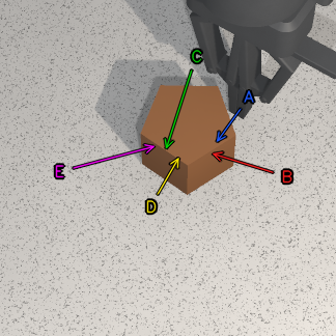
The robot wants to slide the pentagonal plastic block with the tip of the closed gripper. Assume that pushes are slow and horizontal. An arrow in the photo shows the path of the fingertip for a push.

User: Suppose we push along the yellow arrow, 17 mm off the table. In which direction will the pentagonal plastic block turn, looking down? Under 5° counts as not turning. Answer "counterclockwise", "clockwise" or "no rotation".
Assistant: no rotation
